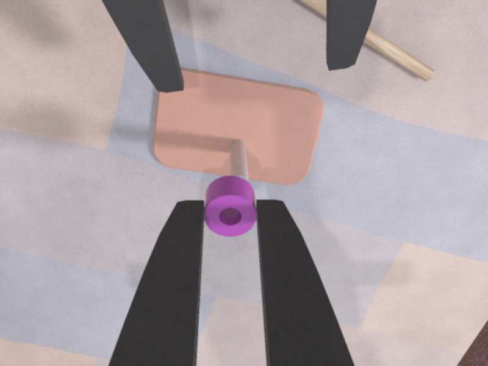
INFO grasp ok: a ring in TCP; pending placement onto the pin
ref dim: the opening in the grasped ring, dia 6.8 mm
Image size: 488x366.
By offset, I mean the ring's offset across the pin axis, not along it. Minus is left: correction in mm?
3.2 mm
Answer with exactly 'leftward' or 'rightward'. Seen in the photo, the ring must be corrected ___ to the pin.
rightward
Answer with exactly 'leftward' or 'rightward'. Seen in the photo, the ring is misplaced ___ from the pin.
leftward
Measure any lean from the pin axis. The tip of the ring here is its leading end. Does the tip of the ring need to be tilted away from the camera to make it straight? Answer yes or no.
yes
